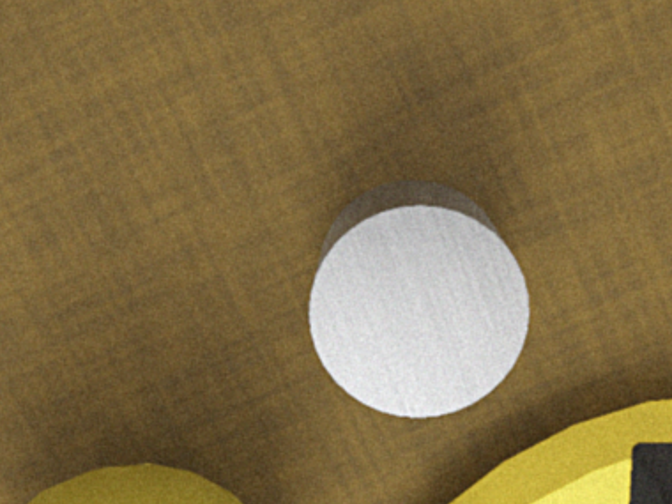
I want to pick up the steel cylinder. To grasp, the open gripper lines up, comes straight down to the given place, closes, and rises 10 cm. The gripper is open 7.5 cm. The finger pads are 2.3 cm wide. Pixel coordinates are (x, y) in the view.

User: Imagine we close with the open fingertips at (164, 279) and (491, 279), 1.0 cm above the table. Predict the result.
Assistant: A finger hits the steel cylinder on the way in.
